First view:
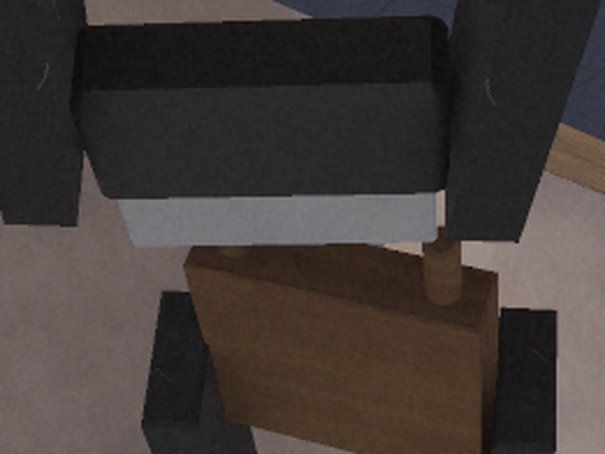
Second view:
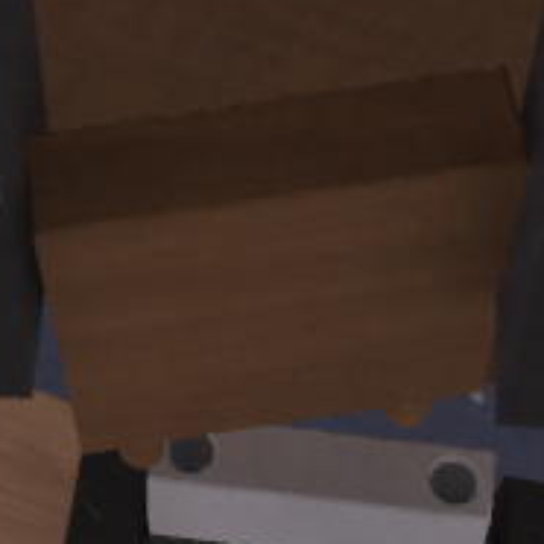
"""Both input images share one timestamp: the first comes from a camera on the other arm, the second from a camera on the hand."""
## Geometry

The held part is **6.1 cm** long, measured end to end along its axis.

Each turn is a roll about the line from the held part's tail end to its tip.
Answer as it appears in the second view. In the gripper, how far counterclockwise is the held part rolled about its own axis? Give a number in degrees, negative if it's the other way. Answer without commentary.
12.5
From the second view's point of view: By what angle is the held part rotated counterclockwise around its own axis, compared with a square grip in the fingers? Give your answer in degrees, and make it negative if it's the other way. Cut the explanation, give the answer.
12.5
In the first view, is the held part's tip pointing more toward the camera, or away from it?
toward
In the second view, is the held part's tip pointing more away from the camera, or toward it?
away
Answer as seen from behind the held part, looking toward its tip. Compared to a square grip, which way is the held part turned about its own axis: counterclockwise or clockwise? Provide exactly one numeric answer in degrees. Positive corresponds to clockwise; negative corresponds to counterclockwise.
-12.5
